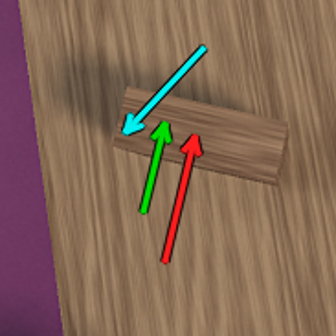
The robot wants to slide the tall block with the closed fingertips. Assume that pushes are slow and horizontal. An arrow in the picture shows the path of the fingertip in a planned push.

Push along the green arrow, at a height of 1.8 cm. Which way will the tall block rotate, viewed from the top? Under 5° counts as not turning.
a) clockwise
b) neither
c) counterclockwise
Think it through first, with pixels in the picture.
The push goes from [143, 211] to [164, 124].
In the picture, it goes mostly up.
The center of mass is at [210, 141]. Projected to the push's height, it's at [215, 145].
The push's line passes left of the center of mass.
Pushing up, left of the center of mass, turns it clockwise.
Answer: a
